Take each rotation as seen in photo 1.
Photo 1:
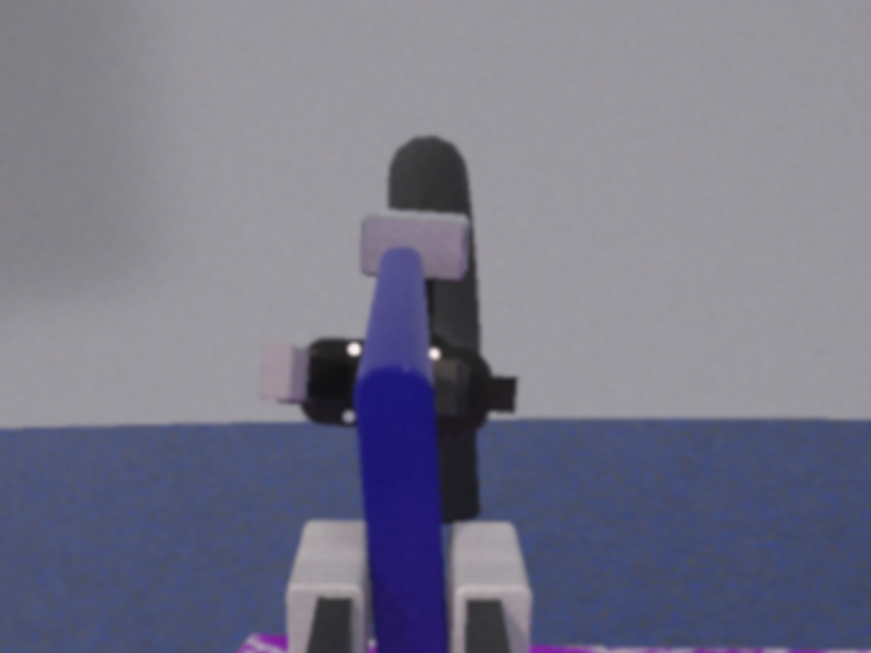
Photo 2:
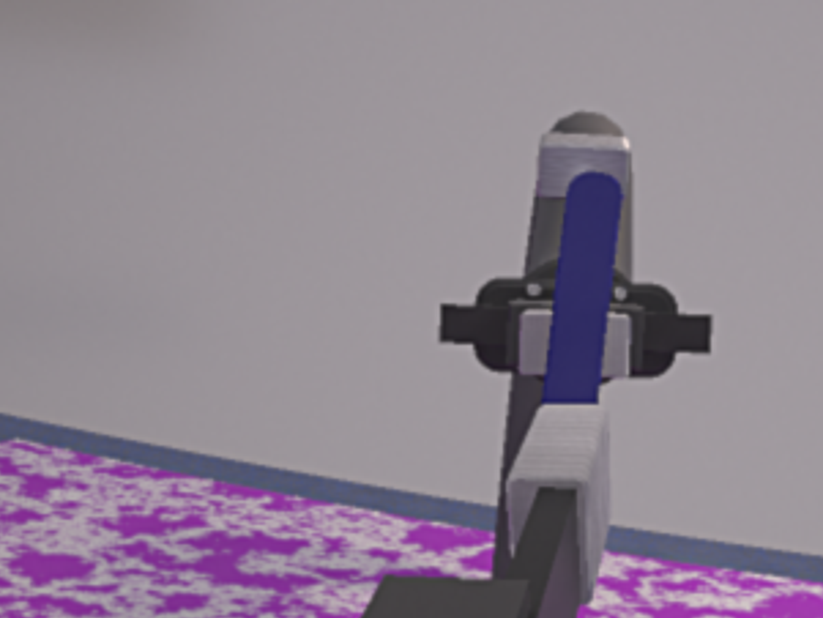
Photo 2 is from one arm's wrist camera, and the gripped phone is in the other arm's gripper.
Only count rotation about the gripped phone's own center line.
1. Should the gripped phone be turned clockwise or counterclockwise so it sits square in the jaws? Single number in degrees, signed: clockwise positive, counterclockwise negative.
4
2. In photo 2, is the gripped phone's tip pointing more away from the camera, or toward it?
toward
